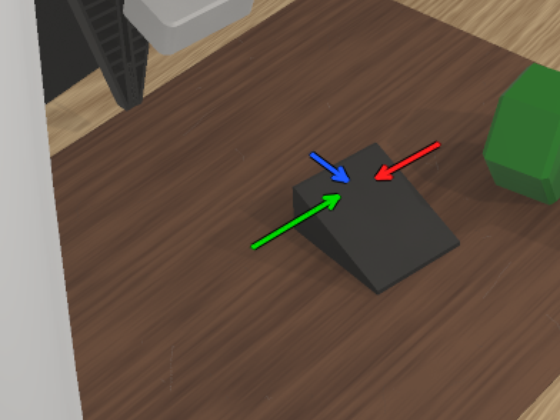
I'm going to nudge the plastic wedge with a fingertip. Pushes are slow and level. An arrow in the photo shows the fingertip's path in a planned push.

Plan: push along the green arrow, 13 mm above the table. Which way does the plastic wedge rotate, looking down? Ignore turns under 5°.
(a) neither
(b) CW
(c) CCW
b
